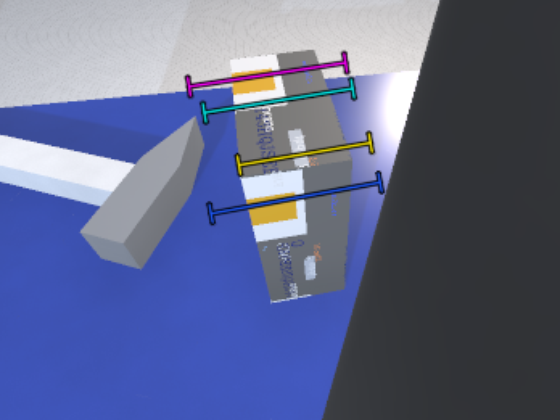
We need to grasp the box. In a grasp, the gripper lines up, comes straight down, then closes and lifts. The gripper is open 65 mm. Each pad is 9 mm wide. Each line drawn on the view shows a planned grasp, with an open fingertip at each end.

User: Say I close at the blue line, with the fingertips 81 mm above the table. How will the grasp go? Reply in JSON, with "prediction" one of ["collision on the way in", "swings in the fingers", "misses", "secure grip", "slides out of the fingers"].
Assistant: {"prediction": "secure grip"}
